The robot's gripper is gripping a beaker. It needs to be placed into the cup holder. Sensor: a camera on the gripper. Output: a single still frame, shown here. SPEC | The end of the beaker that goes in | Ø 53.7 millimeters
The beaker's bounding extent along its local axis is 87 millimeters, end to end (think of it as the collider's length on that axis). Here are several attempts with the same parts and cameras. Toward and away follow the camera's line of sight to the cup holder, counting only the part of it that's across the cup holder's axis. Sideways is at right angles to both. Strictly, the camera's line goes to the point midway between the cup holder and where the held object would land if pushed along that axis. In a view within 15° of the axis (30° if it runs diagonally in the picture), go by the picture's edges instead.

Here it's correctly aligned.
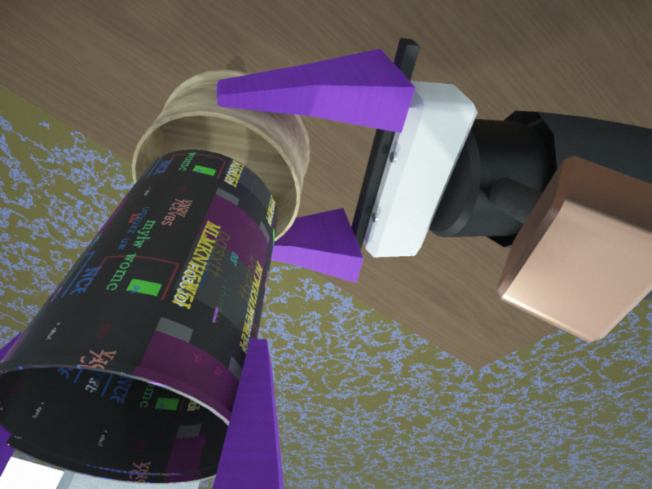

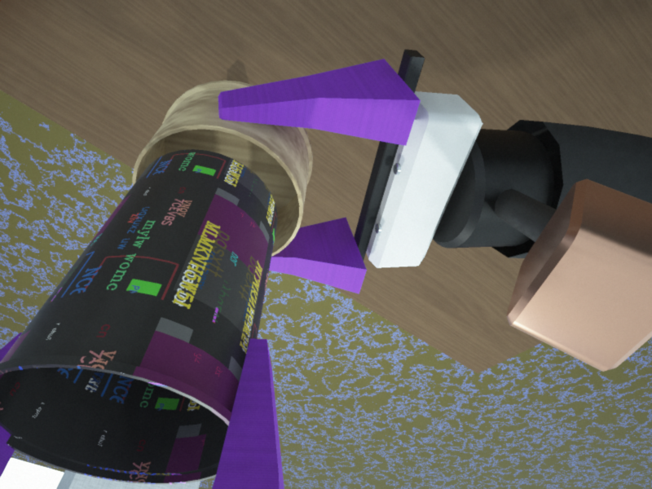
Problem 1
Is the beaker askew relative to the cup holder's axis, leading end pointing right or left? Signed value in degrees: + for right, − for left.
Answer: -0.1
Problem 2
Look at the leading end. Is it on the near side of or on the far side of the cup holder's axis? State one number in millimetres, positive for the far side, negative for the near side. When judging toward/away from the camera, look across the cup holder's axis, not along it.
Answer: -1.6
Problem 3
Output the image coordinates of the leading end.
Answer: [208, 211]
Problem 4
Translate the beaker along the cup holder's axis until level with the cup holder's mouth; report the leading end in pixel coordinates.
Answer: [214, 199]

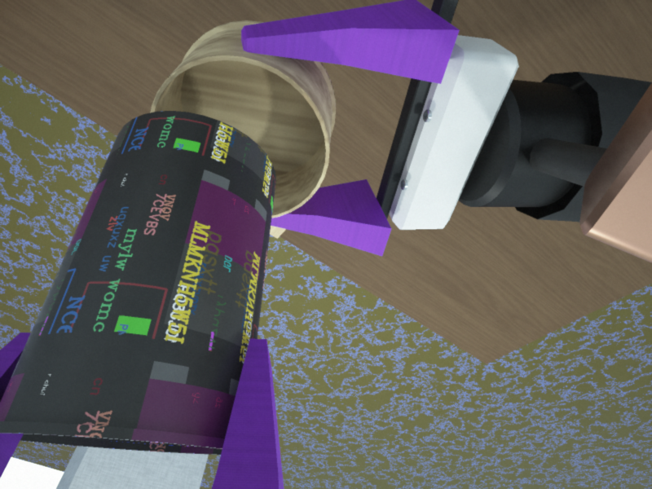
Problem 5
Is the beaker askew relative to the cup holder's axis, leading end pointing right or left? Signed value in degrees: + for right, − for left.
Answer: -8.7
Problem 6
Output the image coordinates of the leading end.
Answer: [199, 170]
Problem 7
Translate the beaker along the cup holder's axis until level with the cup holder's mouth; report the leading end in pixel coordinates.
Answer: [212, 145]

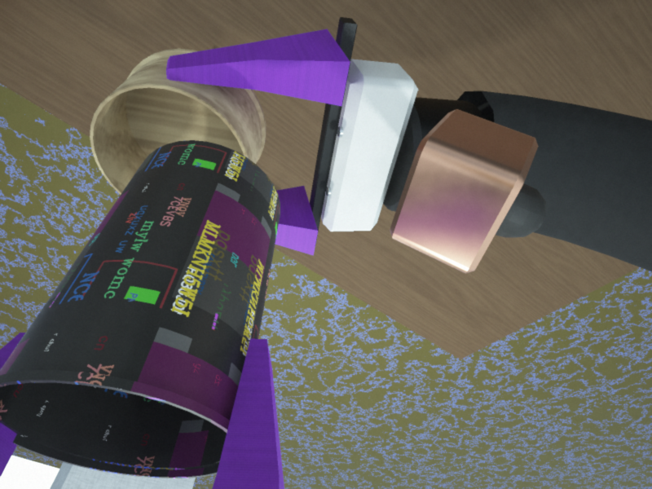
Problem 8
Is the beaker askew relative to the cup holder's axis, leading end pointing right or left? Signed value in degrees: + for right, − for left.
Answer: -1.5
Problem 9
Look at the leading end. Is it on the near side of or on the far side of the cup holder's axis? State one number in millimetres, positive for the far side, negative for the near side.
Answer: -15.3
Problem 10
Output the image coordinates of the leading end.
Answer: [210, 202]
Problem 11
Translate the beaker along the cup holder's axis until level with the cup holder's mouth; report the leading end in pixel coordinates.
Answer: [228, 161]

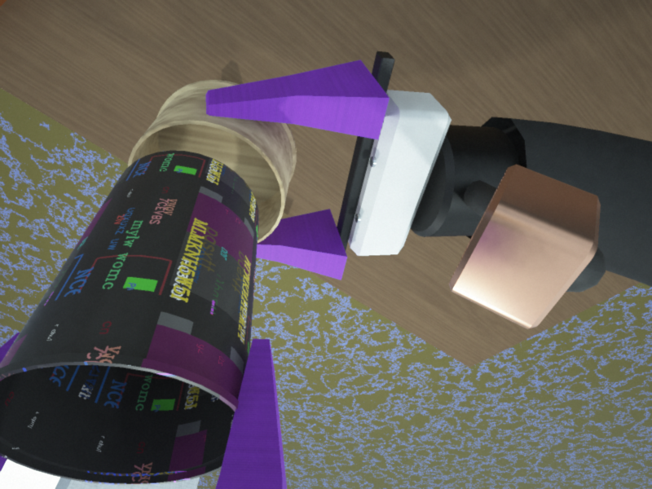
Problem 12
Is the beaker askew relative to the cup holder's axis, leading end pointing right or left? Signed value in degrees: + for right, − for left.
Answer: -4.8
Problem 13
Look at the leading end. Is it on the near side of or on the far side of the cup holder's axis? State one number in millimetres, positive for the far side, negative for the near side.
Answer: -6.3
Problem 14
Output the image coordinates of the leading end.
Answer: [189, 212]
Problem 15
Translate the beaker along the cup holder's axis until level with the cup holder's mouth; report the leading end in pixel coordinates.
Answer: [204, 180]

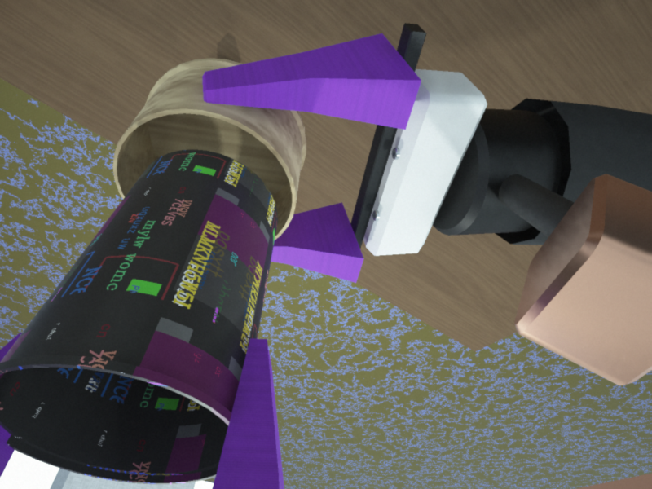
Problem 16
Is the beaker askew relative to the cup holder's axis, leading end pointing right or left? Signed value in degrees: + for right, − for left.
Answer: +1.9
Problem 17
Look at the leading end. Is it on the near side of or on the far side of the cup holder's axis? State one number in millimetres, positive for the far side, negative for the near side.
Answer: +5.4
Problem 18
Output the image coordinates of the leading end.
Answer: [208, 211]
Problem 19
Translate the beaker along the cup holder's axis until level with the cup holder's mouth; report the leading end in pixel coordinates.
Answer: [211, 206]

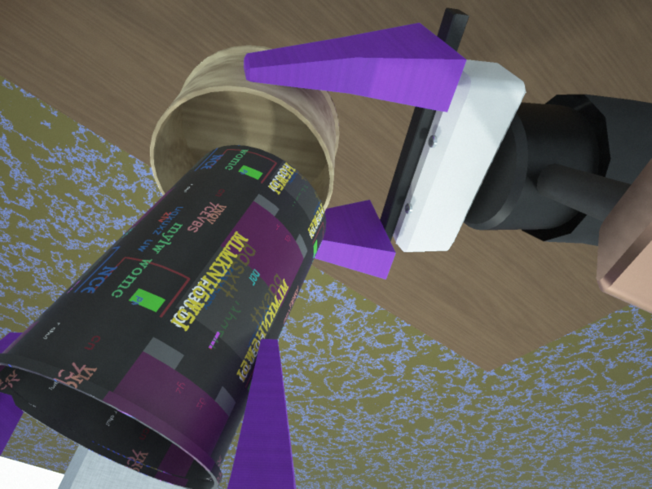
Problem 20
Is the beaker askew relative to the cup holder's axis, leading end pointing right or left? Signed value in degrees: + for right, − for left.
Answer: +13.4
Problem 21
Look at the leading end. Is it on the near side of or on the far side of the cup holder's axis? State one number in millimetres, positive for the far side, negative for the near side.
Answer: +5.6
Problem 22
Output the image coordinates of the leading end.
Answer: [258, 208]
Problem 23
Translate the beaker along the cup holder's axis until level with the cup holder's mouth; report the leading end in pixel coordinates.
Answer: [261, 196]
